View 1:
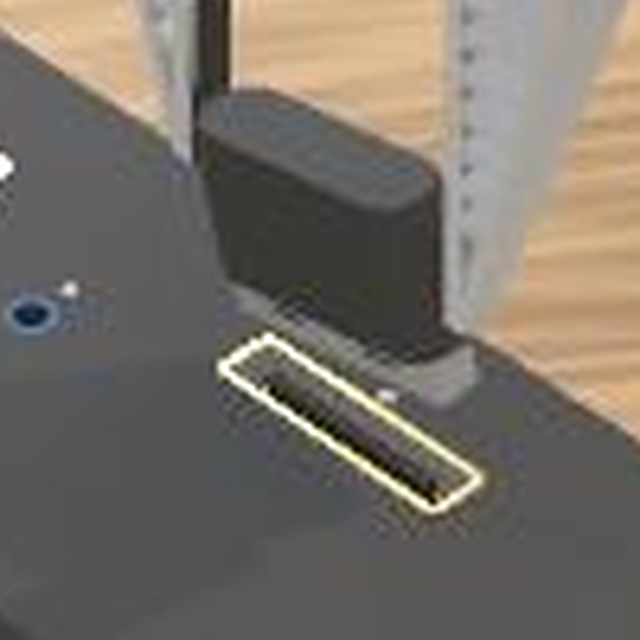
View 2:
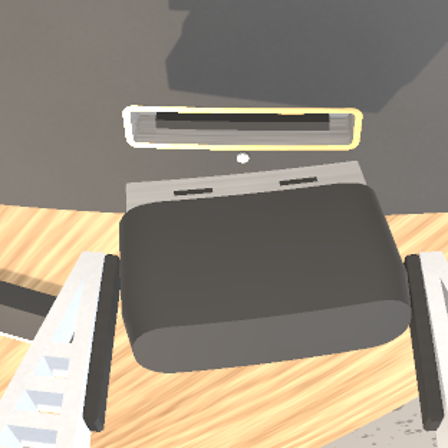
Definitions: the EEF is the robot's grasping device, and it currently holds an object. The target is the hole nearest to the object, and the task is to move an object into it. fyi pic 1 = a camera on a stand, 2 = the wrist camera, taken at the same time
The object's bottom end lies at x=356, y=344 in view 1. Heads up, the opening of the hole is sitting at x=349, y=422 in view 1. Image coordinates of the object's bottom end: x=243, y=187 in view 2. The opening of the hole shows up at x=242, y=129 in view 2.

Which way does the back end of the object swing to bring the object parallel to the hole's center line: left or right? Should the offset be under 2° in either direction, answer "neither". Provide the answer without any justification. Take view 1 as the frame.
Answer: right
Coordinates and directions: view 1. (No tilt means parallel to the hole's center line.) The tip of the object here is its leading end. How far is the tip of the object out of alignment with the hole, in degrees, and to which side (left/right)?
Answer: 9 degrees, right
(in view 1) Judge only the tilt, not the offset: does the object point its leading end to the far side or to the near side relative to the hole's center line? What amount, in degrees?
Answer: 4° to the near side
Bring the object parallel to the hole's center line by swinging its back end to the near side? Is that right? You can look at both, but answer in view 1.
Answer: yes
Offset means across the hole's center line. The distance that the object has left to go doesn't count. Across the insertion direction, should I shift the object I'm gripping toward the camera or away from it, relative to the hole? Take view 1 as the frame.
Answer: I should shift it toward the camera.
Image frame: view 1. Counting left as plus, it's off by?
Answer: -1 mm
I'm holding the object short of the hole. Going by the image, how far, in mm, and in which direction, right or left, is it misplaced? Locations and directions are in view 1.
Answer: 1 mm, right
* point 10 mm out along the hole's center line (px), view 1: x=348, y=358
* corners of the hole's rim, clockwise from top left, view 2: x=129, y=110, x=355, y=113, x=352, y=144, x=133, y=142
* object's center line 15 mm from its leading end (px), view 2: x=258, y=261
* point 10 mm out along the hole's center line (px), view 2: x=241, y=175
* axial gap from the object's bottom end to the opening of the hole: 11 mm
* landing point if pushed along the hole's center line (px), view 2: x=244, y=137
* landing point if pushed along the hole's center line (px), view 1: x=357, y=414
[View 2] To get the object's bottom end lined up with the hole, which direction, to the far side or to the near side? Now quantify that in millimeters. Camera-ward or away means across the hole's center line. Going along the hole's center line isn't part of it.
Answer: 2 mm to the near side
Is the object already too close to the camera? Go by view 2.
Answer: No
